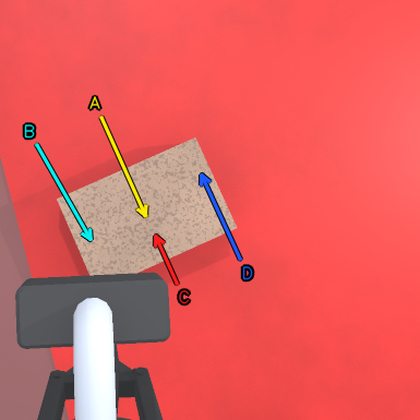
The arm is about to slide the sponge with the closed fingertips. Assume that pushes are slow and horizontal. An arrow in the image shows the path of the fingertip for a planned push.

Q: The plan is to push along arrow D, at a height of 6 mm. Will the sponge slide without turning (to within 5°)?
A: No.
